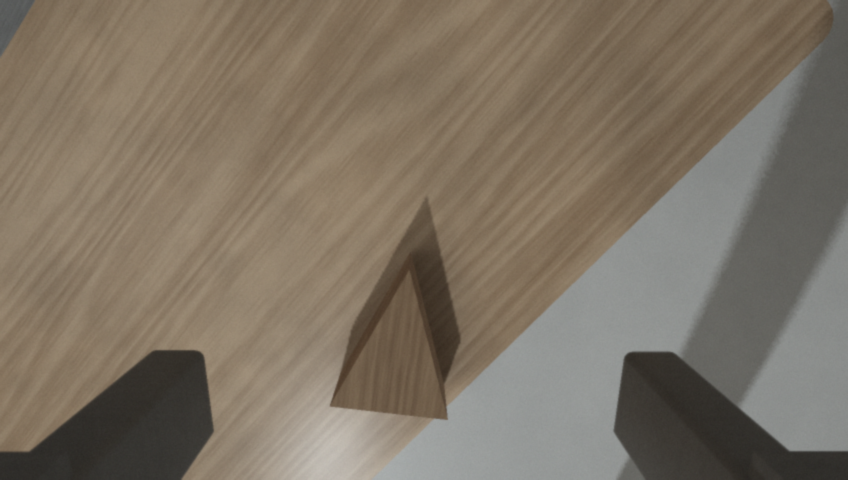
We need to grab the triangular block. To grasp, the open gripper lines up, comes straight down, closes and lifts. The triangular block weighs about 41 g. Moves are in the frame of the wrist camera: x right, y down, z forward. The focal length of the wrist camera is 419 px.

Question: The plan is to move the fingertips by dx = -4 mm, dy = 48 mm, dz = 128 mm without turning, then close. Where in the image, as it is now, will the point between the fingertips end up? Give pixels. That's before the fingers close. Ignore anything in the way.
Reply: [412, 394]

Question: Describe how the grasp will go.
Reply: It's held firmly, and lifts cleanly.

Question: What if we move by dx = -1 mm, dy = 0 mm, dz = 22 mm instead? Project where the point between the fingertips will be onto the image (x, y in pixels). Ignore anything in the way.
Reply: [413, 363]

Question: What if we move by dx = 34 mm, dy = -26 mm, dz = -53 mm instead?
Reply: [733, 322]
